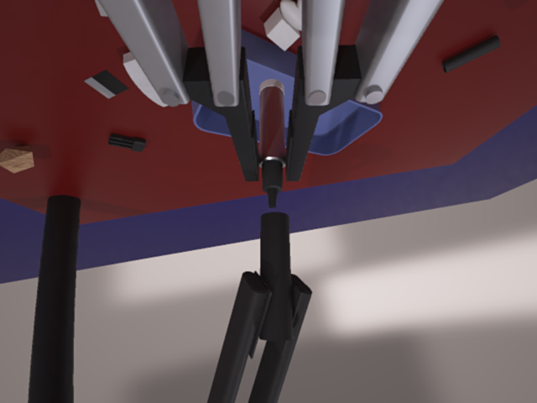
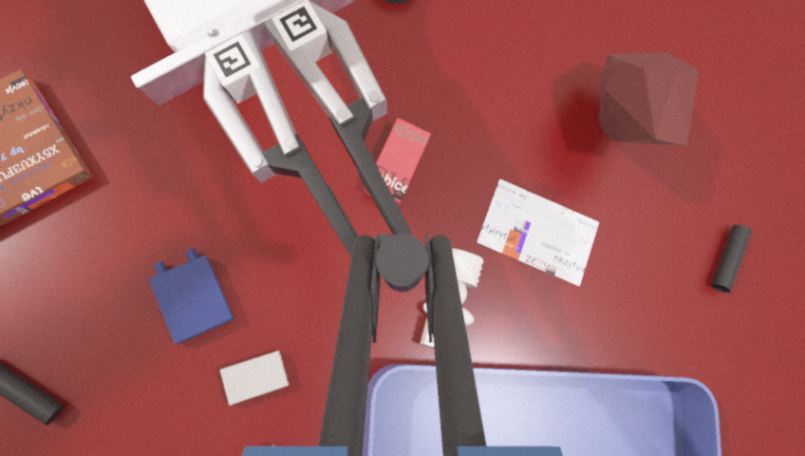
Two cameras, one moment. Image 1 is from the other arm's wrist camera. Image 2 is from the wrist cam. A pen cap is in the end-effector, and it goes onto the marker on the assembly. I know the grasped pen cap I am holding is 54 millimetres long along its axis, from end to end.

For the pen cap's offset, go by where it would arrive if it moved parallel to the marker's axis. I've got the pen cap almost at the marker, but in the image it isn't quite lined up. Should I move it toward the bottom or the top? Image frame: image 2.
top

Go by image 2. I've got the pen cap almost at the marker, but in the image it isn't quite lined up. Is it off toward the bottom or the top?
bottom

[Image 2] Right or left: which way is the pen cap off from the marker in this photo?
It's off to the right.
